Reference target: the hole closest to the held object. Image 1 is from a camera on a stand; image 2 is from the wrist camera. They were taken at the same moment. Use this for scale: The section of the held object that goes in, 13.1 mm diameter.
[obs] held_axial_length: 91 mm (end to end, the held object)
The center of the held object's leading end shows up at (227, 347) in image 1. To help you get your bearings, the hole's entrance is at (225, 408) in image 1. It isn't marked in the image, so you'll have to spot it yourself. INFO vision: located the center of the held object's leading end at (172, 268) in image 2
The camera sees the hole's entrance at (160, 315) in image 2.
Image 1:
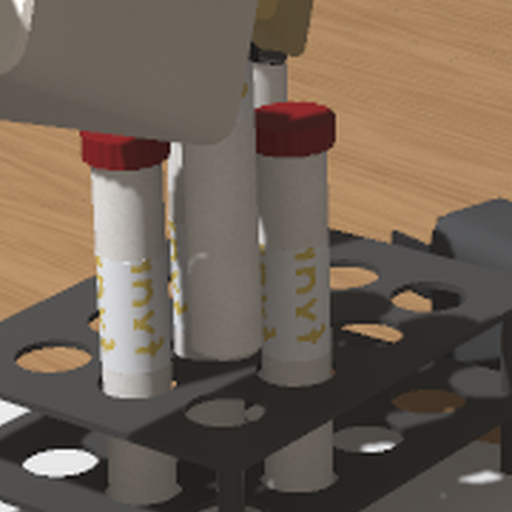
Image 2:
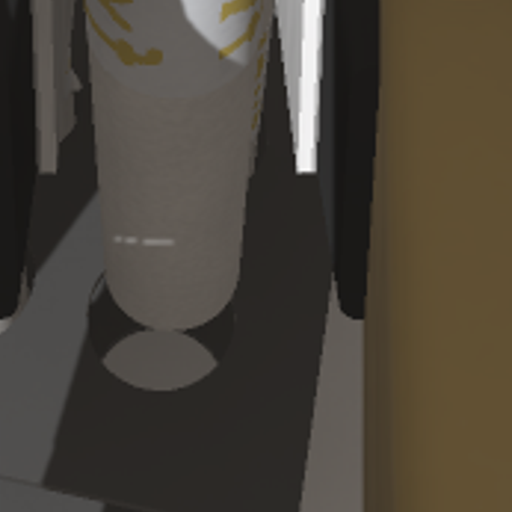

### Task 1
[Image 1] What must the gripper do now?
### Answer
It's lined up and straight, so push it straight in.

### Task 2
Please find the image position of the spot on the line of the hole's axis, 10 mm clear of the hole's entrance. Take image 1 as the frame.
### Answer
(223, 359)

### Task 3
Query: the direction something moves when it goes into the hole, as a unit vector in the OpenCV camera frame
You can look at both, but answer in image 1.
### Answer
[0.07, 0.89, 0.45]

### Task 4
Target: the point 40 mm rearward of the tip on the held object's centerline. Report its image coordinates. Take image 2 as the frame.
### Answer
(173, 54)

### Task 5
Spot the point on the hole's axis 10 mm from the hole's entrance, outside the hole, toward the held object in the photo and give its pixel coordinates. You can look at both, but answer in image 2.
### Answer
(161, 276)

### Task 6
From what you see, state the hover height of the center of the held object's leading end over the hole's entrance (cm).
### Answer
1.26 cm

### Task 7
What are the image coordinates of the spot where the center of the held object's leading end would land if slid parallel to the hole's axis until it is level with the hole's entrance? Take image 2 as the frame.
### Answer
(170, 318)

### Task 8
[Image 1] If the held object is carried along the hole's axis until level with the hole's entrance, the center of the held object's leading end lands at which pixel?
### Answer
(229, 410)
